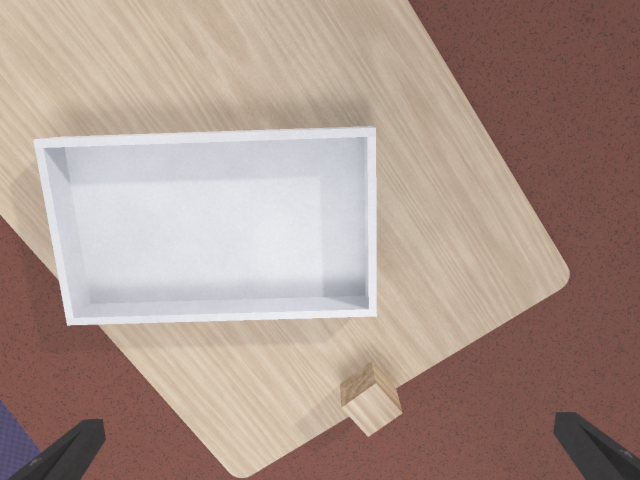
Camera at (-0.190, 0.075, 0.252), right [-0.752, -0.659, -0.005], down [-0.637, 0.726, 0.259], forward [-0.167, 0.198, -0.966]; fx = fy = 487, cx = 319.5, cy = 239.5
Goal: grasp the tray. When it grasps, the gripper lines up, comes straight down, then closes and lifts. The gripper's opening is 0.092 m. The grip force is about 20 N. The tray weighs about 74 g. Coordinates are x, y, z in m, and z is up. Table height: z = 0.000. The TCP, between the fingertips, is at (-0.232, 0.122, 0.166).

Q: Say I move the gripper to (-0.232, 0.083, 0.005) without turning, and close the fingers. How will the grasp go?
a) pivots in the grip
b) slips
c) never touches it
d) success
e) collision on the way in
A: d

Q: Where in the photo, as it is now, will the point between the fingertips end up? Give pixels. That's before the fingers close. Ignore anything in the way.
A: (375, 176)
